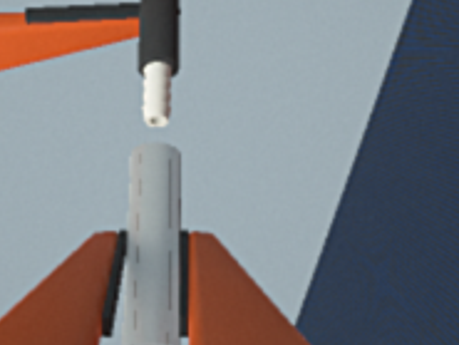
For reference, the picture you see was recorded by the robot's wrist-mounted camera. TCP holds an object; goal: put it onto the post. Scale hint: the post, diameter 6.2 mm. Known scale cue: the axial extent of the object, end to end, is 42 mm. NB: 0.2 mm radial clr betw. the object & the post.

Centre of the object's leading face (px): (156, 154)
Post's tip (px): (156, 121)
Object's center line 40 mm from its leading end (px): (151, 340)
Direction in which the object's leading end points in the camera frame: [0.01, -0.83, 0.56]
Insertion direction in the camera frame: [0.01, -0.83, 0.56]
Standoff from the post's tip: 8.2 mm
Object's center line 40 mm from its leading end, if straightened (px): (151, 340)
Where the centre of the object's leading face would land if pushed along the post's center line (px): (156, 121)
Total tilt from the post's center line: 0.1°
